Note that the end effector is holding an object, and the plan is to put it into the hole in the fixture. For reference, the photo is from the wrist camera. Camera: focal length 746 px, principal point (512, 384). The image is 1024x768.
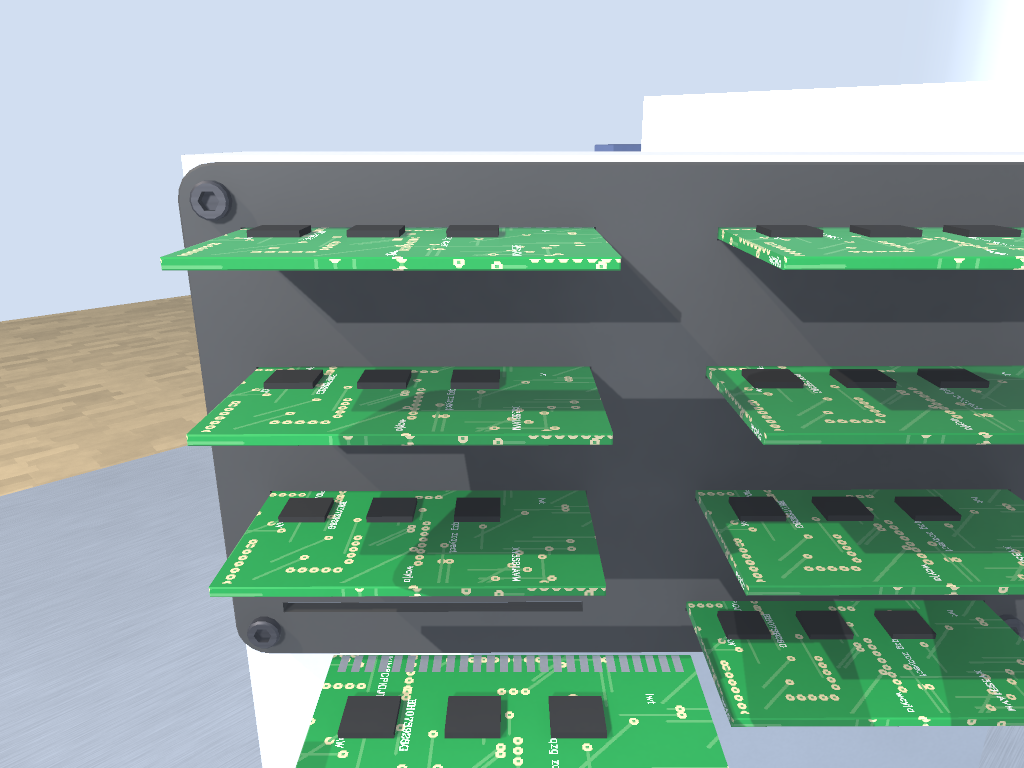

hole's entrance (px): (433, 606)
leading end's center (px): (512, 658)
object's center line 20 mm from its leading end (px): (512, 763)
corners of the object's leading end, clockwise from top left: (338, 654), (685, 654), (684, 662), (339, 662)
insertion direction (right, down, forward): [-0.01, -0.31, 0.95]
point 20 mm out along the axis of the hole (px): (421, 682)
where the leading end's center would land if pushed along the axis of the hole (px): (511, 578)
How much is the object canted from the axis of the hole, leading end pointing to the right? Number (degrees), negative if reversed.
+0.2
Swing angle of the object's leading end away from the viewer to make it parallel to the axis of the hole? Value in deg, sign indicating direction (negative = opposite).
+0.7
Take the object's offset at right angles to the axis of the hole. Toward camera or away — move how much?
7.2 mm away from the camera.
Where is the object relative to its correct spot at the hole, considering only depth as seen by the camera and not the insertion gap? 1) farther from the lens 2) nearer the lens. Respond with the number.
2
